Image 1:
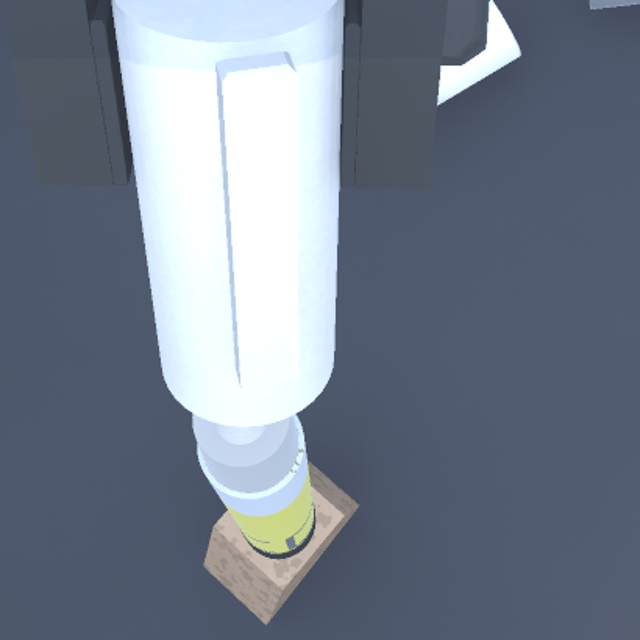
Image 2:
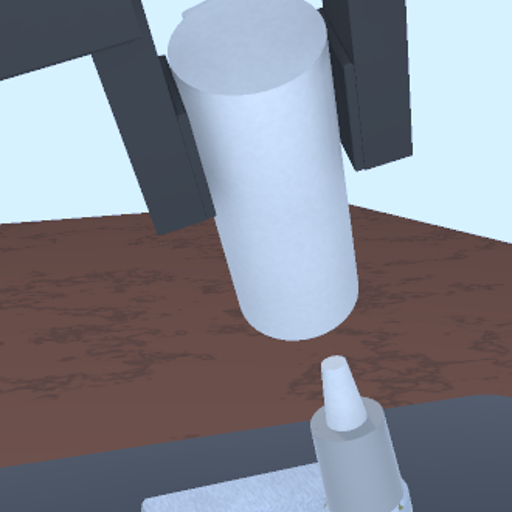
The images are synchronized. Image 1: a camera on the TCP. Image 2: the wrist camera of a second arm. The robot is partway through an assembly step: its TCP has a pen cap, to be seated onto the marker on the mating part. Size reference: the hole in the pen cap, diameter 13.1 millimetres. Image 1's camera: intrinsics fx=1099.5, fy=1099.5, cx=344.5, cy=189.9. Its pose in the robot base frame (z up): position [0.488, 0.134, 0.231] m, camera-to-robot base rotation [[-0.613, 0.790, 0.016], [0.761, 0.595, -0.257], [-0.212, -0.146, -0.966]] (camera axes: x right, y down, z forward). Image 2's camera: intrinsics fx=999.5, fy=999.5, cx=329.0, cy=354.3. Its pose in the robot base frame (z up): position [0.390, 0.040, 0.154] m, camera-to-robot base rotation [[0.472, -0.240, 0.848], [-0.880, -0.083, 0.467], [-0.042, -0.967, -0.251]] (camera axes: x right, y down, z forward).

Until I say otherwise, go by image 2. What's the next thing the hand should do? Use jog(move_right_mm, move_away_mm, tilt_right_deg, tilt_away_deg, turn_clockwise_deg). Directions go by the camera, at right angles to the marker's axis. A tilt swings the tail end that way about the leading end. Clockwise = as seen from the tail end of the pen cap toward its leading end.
jog(2.4, 1.1, -2, 24, 0)
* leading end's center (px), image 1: [248, 357]
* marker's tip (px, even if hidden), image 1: [233, 397]
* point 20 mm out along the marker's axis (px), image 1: [215, 346]
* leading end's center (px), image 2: [298, 292]
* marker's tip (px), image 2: [333, 362]
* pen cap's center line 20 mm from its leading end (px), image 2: [278, 192]
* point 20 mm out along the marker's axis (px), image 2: [304, 242]
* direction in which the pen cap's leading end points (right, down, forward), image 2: [0.10, 0.56, 0.82]
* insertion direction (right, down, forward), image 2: [0.20, 0.83, 0.52]
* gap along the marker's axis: 13.3 mm
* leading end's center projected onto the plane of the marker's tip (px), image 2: [318, 370]
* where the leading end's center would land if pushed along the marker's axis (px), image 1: [257, 389]
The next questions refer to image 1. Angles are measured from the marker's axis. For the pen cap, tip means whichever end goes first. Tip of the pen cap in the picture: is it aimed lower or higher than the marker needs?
lower
